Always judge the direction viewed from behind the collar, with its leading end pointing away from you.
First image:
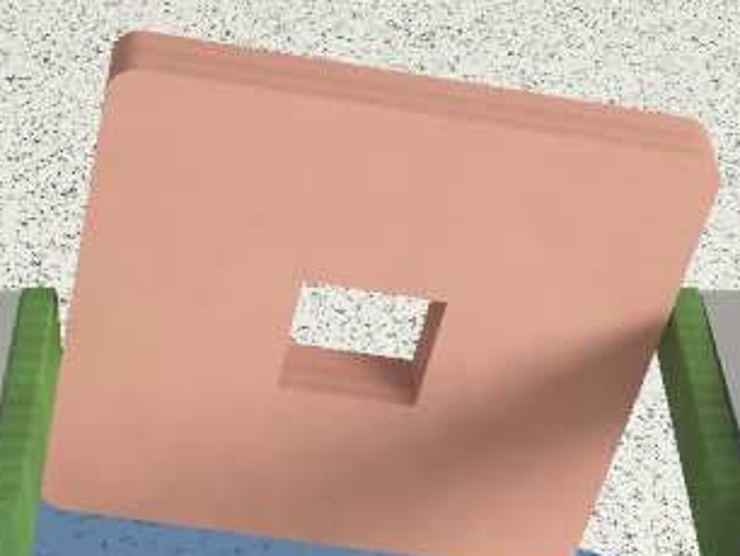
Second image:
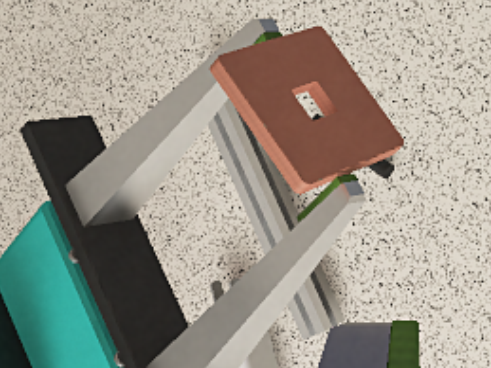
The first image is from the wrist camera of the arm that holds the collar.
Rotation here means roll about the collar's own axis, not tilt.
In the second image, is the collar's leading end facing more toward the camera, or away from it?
toward
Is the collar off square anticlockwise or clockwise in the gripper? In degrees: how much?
clockwise, 11°
